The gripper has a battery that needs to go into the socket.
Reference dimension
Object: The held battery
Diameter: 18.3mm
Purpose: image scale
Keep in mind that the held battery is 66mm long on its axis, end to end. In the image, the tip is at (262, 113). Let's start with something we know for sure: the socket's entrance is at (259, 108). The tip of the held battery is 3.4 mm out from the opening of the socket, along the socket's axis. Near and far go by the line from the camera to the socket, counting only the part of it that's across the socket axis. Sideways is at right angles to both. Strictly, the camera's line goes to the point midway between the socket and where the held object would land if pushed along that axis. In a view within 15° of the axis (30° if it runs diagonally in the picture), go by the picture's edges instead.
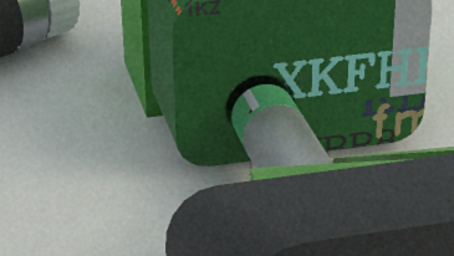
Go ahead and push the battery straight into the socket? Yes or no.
Yes. It's lined up and straight, so slide it straight in.
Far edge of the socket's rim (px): (274, 133)
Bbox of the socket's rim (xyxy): [226, 76, 292, 138]
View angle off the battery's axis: 31°
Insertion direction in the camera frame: [-0.24, -0.51, 0.83]
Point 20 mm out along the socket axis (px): (278, 140)
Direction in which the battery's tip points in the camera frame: [-0.24, -0.51, 0.83]
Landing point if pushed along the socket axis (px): (259, 107)
